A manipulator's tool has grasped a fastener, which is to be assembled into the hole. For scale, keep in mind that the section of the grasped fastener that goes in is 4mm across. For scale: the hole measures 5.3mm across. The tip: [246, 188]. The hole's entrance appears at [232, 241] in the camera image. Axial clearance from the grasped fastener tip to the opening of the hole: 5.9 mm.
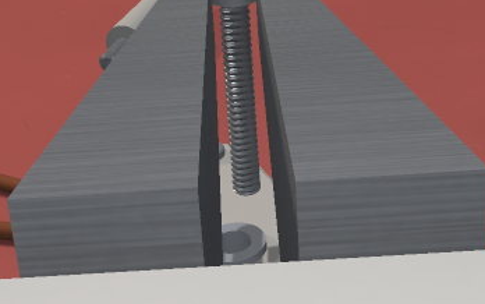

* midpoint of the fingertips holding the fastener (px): [234, 2]
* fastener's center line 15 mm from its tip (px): [240, 91]
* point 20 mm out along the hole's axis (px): [212, 113]
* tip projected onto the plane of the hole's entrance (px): [251, 224]

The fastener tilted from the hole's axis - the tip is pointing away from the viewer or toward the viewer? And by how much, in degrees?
0.1° toward

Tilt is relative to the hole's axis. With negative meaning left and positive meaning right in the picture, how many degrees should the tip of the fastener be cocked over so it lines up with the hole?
3.7°

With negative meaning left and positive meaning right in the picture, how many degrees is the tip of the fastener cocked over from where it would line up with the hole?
-3.7°

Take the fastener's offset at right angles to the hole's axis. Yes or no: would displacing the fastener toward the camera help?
Yes

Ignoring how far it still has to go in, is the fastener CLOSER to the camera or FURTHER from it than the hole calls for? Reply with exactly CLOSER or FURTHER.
FURTHER
